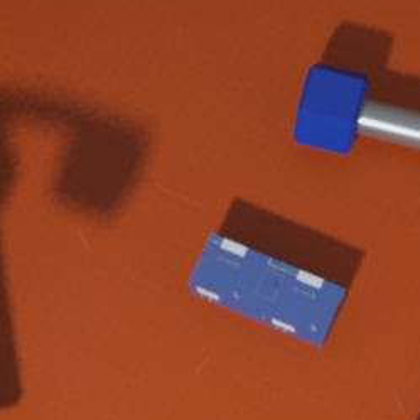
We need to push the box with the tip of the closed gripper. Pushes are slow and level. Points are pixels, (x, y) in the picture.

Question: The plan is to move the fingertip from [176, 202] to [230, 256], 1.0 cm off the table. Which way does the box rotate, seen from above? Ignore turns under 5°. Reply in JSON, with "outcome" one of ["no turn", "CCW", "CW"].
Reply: {"outcome": "no turn"}
